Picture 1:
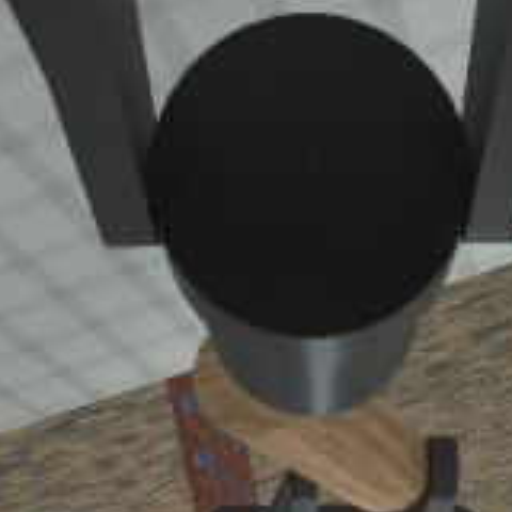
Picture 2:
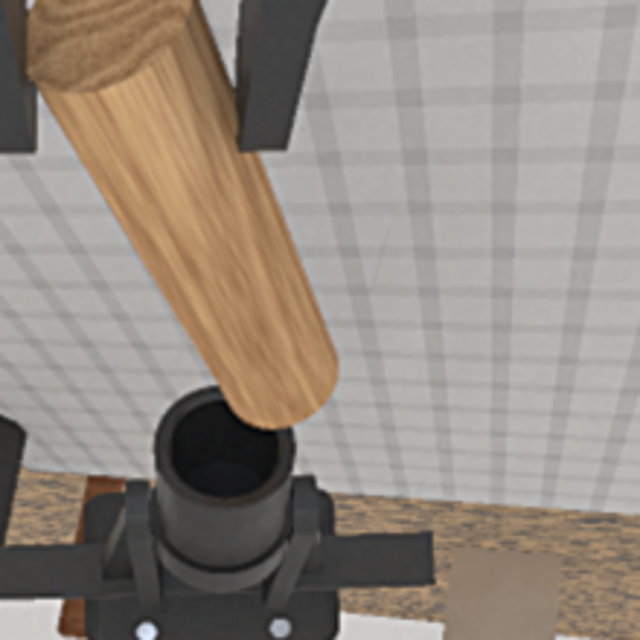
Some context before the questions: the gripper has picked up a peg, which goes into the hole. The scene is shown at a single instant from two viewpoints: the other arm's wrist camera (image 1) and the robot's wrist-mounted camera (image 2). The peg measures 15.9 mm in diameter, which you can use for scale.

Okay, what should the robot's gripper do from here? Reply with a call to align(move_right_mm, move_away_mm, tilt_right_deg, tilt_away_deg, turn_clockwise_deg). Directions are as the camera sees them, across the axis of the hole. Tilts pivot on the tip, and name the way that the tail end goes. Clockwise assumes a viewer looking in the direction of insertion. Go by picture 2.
align(-7.2, -0.4, 18, 3, 0)
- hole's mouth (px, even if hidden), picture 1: [312, 310]
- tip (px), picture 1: [253, 371]
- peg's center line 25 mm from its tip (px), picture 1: [318, 418]
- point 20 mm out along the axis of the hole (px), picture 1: [312, 365]
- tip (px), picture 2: [281, 375]
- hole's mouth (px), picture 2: [224, 444]
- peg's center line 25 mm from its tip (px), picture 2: [227, 266]
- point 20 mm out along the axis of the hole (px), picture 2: [228, 374]
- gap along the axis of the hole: 20.2 mm
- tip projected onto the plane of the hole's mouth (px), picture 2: [272, 446]
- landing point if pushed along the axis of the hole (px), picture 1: [242, 316]

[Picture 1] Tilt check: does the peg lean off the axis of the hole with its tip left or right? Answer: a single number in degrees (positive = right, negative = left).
-18.2

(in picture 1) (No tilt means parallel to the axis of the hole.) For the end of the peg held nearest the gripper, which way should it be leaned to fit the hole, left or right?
left
